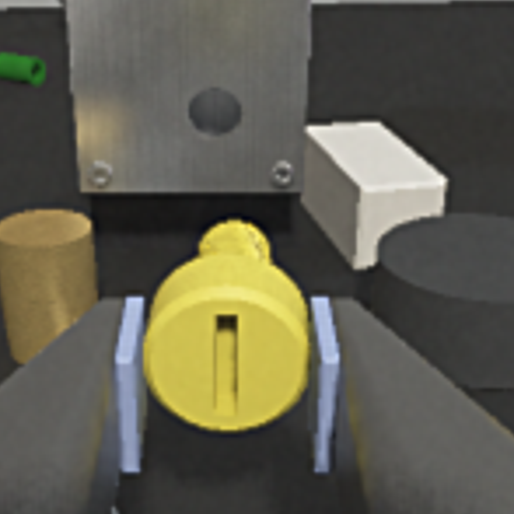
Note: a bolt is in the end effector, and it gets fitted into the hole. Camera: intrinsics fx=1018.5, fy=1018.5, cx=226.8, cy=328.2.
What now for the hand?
Move the bolt 4.1 mm left and 2.9 mm to the far side. Then push it straight in.
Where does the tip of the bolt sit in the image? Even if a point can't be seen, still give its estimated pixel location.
(234,253)
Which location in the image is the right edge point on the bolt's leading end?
(268,254)
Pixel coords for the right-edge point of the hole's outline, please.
(242,115)
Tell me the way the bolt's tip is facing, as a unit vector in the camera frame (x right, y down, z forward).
[0.03, -0.48, 0.88]
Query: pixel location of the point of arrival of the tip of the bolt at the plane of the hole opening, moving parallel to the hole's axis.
(231,103)
